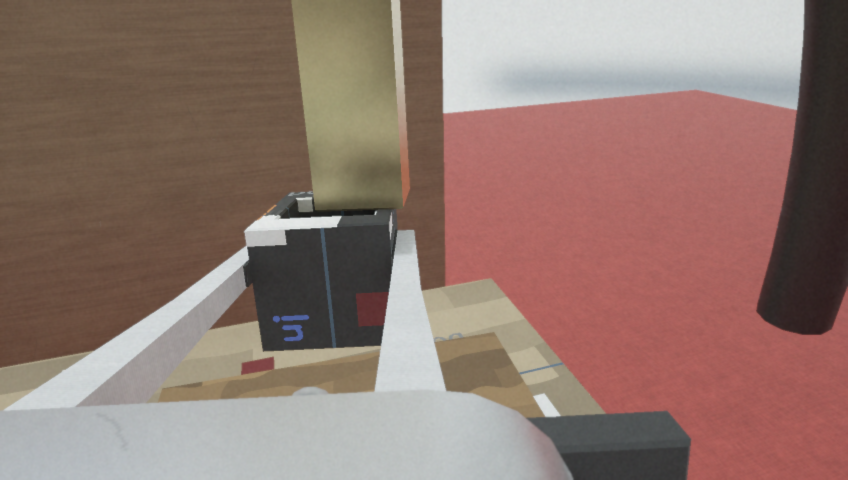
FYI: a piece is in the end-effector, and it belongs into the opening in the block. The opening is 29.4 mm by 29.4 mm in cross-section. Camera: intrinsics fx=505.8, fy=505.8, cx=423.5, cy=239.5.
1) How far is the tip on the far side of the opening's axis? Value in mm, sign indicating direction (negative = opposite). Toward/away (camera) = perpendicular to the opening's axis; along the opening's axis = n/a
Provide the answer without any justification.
2.3
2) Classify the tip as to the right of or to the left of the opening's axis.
Right
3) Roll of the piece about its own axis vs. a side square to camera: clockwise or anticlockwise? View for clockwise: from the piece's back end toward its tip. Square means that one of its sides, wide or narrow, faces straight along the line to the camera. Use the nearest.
Clockwise
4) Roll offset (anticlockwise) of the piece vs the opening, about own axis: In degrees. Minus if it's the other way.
-4
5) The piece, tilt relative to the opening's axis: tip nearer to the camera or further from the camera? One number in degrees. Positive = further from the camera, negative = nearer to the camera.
1
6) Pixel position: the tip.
(366,200)
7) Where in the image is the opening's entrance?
(332,205)
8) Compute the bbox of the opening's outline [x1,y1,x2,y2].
[275, 194, 379, 218]
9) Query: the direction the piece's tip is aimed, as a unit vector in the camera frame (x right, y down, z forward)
[0.04, 0.95, 0.30]
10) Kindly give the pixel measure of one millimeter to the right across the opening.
3.1
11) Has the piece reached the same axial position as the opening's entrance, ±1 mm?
Yes
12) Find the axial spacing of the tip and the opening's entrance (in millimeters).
0.4 mm
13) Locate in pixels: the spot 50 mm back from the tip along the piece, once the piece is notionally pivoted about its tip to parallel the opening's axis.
(353,40)
